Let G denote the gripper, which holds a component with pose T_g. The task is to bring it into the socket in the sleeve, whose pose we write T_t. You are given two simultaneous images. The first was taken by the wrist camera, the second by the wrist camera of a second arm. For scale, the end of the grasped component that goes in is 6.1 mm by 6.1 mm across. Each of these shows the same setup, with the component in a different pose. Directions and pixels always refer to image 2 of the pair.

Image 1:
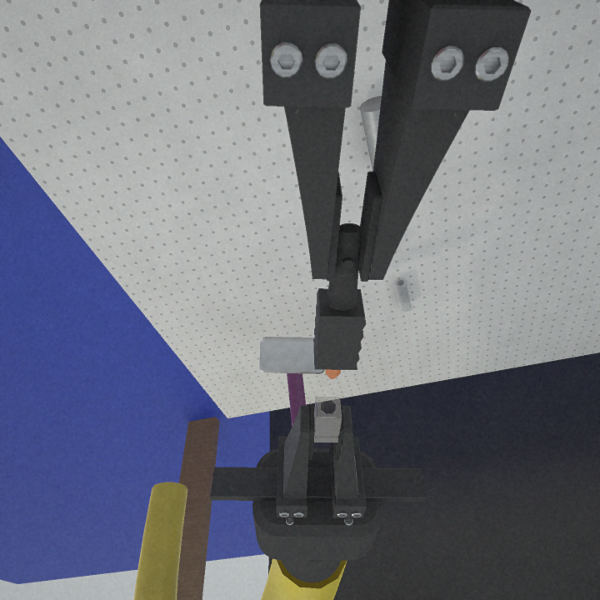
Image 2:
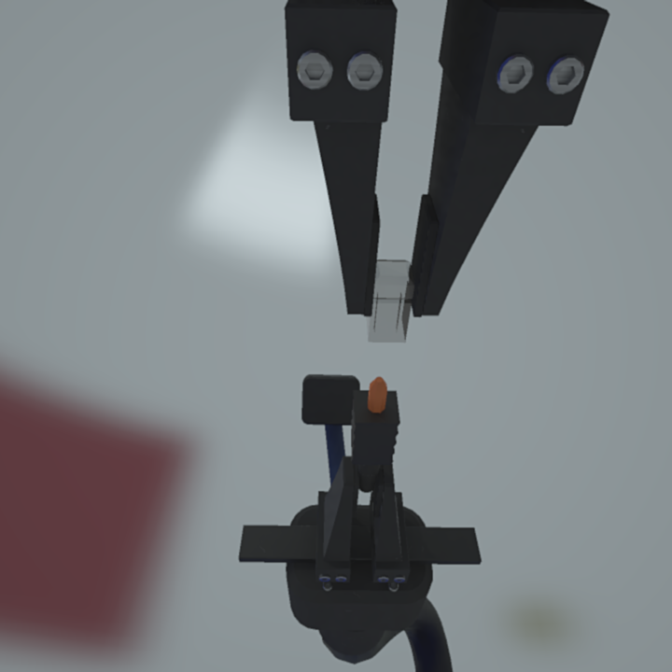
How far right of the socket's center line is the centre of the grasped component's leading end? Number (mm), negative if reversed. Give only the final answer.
0
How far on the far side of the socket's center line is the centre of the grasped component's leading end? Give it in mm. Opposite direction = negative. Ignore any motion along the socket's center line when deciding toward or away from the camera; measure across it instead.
0
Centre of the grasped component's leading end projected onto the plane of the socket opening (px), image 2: (385, 330)
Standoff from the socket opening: 23 mm

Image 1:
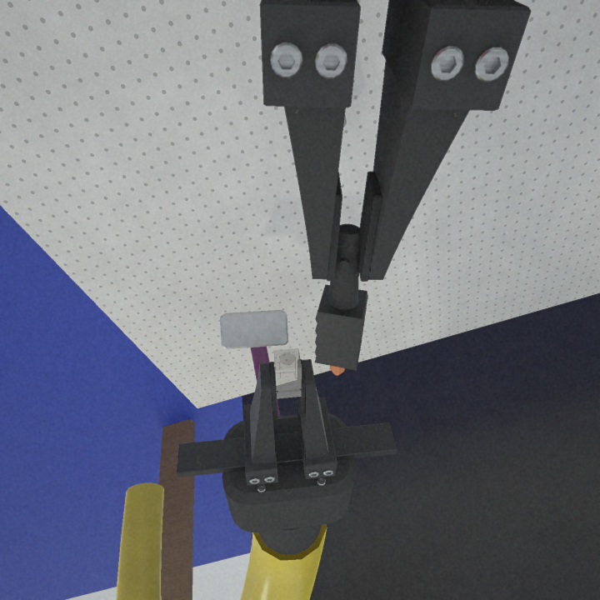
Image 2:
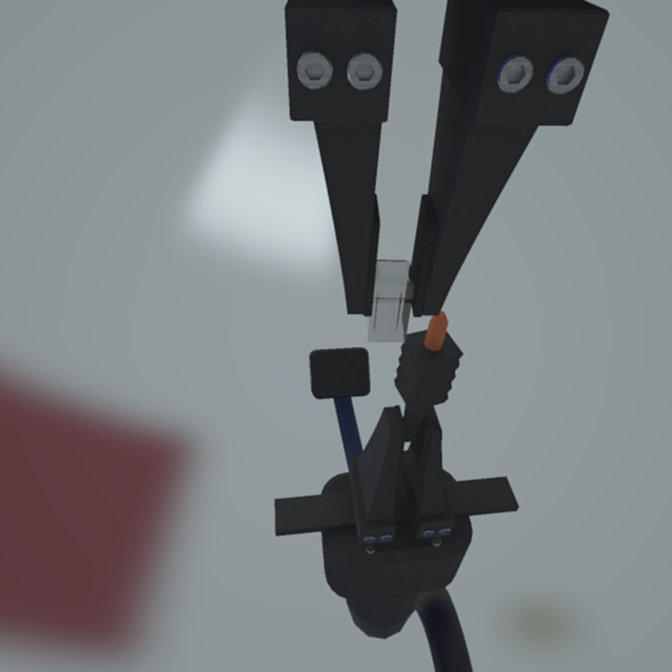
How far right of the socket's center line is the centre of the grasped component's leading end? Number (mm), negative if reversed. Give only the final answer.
17
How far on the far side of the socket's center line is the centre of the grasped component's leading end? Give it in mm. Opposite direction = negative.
16
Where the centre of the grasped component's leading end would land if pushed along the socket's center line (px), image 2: (442, 308)
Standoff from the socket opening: 2 mm

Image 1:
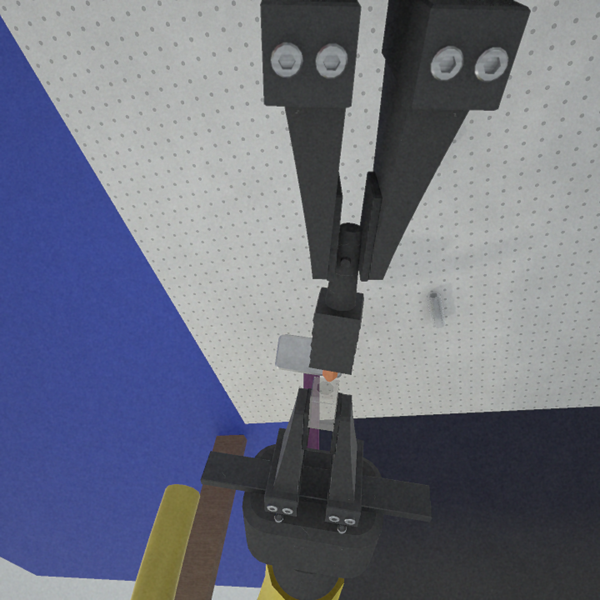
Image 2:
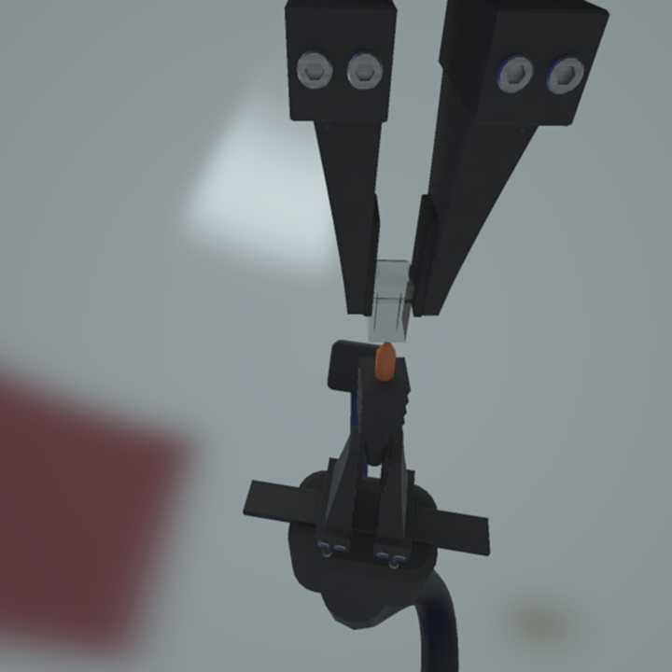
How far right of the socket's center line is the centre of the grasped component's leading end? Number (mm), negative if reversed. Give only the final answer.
1
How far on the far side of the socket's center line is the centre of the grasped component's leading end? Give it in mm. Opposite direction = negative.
0
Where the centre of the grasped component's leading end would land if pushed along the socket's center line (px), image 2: (389, 330)
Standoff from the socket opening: 6 mm
